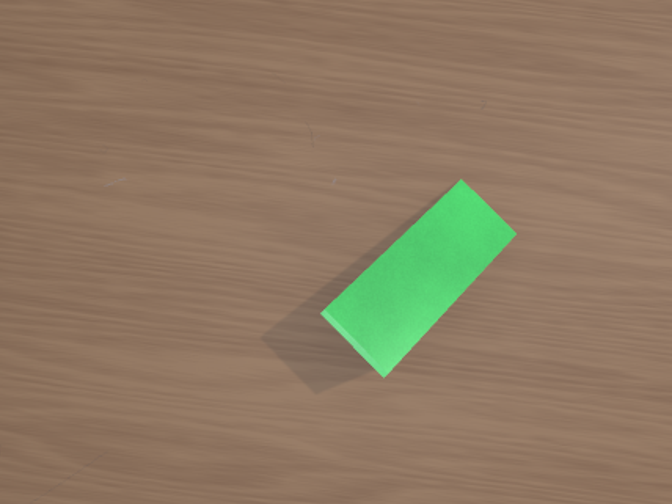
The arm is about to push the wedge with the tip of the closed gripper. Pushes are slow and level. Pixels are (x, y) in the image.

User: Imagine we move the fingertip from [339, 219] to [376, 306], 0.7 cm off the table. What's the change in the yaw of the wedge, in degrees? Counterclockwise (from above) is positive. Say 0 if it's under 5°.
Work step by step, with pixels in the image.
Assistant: In the image, it goes mostly down.
The center of mass is at [405, 290].
The push's line passes left of the center of mass.
Pushing down, left of the center of mass, turns it counterclockwise.
Answer: 26
